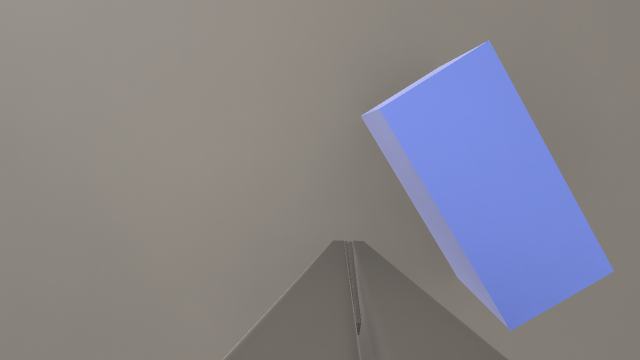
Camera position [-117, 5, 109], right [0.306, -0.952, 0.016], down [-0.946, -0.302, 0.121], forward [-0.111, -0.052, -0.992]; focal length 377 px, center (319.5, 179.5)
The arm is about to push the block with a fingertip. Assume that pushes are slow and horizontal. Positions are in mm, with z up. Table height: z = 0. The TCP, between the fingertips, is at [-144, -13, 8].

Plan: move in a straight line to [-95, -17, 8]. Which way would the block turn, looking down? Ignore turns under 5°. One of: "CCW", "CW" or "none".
CW

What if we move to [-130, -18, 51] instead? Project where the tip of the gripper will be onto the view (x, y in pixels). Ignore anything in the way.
[428, 260]

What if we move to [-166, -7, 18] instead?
[301, 335]

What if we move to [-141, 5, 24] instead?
[283, 236]

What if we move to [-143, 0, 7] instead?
[302, 231]

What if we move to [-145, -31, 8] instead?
[409, 271]

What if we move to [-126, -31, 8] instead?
[432, 207]
